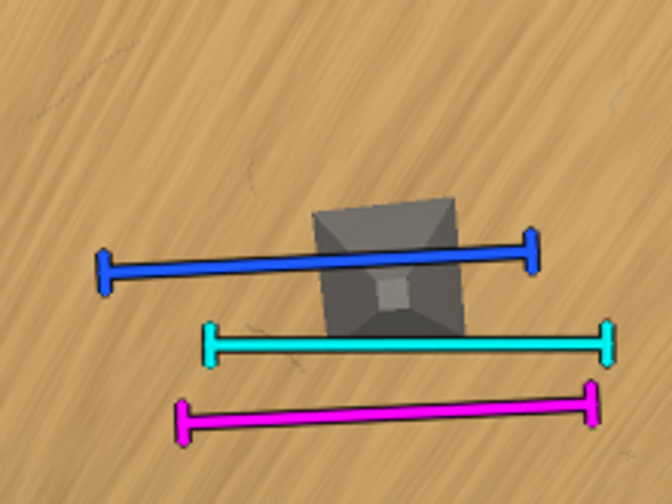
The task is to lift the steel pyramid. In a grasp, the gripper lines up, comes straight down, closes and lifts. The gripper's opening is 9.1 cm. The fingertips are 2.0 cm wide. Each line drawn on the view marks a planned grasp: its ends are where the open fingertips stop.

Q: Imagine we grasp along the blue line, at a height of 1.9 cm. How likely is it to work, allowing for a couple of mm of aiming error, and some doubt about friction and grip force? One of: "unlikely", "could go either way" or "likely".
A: likely
